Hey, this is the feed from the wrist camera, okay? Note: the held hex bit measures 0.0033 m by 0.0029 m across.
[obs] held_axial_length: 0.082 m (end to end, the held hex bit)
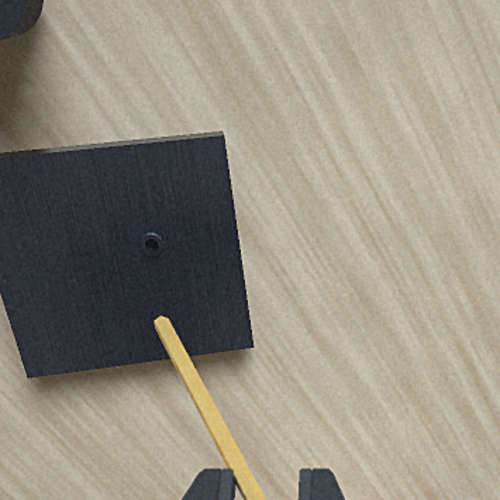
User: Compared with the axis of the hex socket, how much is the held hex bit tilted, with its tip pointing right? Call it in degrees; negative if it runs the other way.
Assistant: -15

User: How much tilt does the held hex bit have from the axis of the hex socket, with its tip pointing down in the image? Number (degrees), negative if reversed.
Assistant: -15

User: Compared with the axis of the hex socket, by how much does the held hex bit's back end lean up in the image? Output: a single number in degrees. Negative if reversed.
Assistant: -15
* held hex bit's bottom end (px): [161, 322]
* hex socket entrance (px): [151, 245]
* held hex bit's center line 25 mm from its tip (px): [200, 396]
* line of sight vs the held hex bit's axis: 37°

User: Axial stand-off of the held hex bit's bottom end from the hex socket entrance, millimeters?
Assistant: Can't tell exactly when looking along the axis: about 56 to 79 mm. A side view would help.
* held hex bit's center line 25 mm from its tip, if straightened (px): [160, 370]
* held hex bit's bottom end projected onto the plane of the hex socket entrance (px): [162, 244]
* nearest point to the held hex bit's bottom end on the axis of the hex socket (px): [147, 323]
